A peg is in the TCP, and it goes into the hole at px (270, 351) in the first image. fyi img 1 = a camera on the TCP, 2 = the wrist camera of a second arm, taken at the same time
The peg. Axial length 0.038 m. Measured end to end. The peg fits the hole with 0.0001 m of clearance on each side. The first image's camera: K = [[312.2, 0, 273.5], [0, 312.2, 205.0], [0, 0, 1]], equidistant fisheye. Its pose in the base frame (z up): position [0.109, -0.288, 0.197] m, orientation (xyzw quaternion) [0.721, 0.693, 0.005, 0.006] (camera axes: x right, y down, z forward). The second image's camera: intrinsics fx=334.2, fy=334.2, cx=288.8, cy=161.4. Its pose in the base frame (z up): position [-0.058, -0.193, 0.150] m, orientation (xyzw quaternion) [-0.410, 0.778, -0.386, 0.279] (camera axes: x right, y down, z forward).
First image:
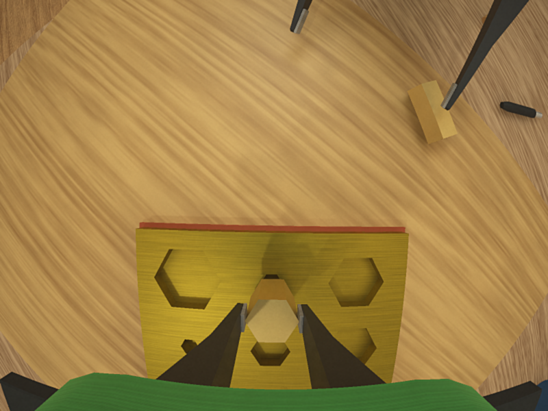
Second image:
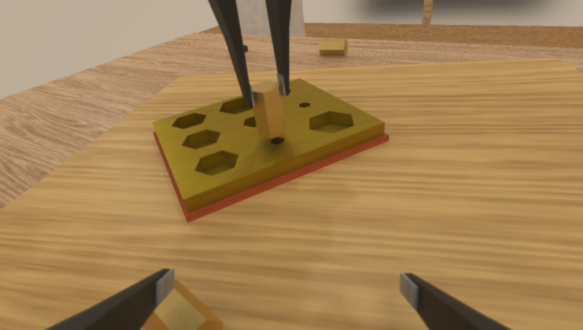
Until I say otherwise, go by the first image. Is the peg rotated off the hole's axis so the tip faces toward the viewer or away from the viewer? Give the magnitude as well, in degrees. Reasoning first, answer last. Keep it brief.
Tip at [272, 297]
30 mm back along its center line: [272, 315]
If it were straight, that would be at [272, 315]
The difference has a component of 0.1 px toward the viewer
At about 1.9 px/mm, that's 0.1 / 1.9 = 0.1 mm
Its tail end leans asin(0.1 / 30) = 0° that way
So: 0 degrees
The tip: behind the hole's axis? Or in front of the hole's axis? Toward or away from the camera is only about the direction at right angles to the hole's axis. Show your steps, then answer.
The first image: tip at [272, 297], hole at [270, 351]
The second image: tip at [272, 130], hole at [255, 121]
Let g be the gap along the axis, d the offset away from the first image's camera, and s the offset to the right in the first image
s ≈ 0.5 mm
In the first image it looks -31.6 mm out along the axis: 0.47 g + 0.89 d = -31.6
In the second image it looks -10.0 mm out along the axis: 0.9 g + 0.41 d - 0.13 s = -10.0
Solving: g = 6.8 mm, d = -39.1 mm
So: in front
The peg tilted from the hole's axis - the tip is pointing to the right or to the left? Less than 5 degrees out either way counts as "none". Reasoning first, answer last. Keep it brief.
Tip at [272, 297]
30 mm back along its center line: [272, 315]
If it were straight, that would be at [272, 315]
The difference has a component of 0.0 px to the right
At about 2.08 px/mm, that's 0.0 / 2.08 = 0.0 mm
Its tail end leans asin(0.0 / 30) = 0° that way
So: none
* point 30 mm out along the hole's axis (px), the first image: [269, 376]
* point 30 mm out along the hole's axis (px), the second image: [250, 90]
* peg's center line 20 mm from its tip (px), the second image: [268, 108]
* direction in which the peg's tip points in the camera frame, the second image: [0.12, 0.83, 0.55]
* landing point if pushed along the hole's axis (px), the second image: [273, 137]
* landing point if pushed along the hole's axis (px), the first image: [272, 293]
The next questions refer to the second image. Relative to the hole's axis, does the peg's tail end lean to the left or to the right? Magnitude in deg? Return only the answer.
0 degrees
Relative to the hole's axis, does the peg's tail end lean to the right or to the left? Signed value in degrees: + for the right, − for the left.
0
